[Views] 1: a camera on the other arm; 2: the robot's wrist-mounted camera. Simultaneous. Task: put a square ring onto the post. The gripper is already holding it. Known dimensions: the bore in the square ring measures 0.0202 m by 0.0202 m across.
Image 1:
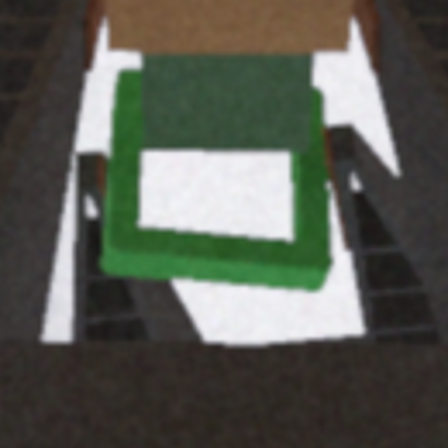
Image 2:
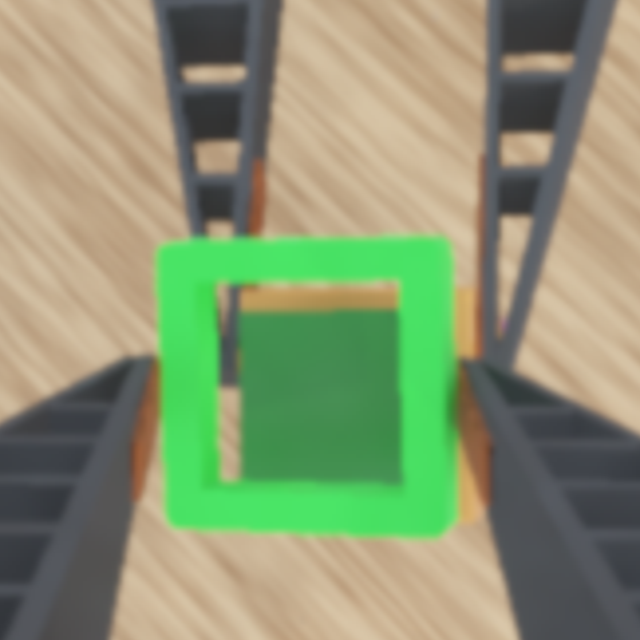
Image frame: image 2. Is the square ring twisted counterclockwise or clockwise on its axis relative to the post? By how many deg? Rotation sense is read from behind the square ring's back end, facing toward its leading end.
0°

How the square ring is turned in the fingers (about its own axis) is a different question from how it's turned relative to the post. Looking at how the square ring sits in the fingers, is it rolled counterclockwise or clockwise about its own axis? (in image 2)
counterclockwise

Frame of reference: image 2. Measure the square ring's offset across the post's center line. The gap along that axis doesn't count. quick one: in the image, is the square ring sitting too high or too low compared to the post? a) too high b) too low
a

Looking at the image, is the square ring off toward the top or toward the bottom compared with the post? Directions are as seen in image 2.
It's off toward the top of the image.

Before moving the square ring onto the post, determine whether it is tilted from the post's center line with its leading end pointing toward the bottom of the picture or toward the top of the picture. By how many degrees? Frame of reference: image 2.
up, 8°
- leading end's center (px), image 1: (221, 163)
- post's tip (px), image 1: (225, 92)
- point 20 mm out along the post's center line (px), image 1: (223, 197)
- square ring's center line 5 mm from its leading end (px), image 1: (215, 184)
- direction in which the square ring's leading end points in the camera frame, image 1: [0.13, -0.66, -0.74]
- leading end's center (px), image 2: (314, 381)
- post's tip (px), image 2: (333, 404)
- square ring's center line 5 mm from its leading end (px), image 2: (299, 387)
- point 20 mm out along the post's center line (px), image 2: (305, 404)
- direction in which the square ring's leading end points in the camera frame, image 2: [0.34, -0.08, 0.94]
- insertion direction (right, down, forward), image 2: [0.20, 0.05, 0.98]
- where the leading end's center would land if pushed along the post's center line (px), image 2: (329, 382)
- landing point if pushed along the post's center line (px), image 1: (222, 106)

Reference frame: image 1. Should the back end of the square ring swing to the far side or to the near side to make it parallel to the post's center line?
near side

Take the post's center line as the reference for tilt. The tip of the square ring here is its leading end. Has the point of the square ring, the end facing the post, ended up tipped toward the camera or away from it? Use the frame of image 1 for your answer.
Toward the camera
